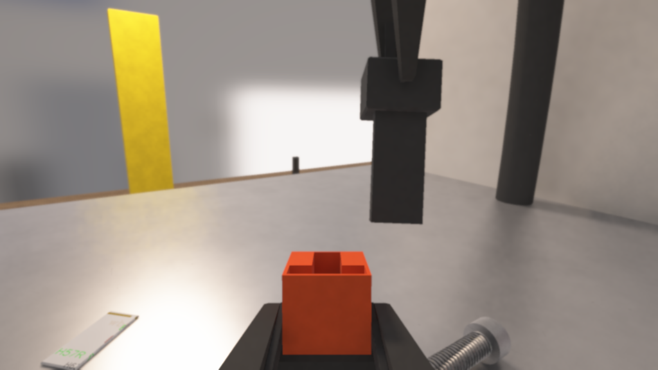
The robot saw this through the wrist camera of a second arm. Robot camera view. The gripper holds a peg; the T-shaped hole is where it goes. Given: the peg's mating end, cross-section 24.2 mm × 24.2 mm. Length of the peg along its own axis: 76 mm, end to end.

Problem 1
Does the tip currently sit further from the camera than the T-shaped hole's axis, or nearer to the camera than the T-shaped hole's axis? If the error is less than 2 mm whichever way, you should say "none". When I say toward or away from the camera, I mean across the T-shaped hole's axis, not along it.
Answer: Further

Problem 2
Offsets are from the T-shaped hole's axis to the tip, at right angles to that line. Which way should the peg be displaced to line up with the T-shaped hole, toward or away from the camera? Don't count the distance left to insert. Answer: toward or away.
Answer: toward

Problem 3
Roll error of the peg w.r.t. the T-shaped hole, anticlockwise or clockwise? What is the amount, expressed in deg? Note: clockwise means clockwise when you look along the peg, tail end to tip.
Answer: 0 deg

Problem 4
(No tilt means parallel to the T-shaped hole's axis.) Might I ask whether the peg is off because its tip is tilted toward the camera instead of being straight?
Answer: Yes

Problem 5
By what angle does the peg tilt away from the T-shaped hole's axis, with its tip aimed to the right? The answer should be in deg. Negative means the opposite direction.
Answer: -2

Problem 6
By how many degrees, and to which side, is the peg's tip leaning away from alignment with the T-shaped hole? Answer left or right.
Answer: 2 degrees, left

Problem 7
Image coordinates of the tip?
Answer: [392, 220]

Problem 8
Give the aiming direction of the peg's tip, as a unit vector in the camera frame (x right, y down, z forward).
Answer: [-0.04, 1.00, 0.01]

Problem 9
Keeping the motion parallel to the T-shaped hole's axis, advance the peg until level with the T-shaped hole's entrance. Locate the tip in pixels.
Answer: [391, 230]

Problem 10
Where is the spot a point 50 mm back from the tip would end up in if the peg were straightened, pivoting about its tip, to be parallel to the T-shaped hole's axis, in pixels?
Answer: [393, 120]

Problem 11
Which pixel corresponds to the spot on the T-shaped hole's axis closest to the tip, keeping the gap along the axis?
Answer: [327, 246]
